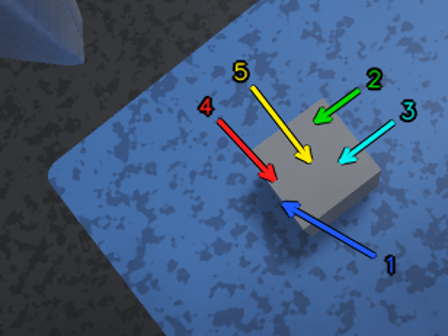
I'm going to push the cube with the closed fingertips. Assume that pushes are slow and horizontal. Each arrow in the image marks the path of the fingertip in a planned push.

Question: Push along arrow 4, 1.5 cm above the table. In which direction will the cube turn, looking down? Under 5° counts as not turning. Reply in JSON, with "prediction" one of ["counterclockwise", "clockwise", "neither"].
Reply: {"prediction": "counterclockwise"}
